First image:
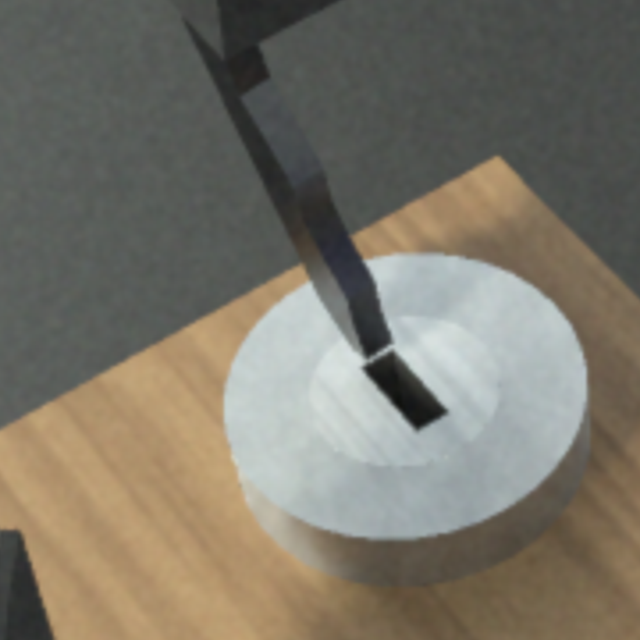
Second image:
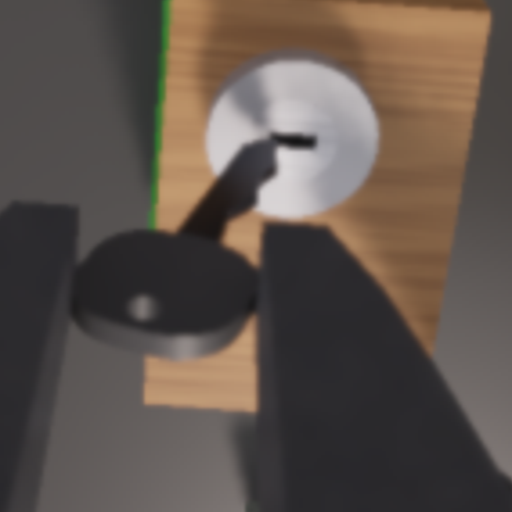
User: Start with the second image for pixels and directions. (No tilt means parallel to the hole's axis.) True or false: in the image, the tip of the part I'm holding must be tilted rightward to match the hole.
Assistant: False

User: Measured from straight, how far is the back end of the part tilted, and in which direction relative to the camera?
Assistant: 2°, away from the camera

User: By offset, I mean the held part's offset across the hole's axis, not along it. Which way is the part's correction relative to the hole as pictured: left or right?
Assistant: Right
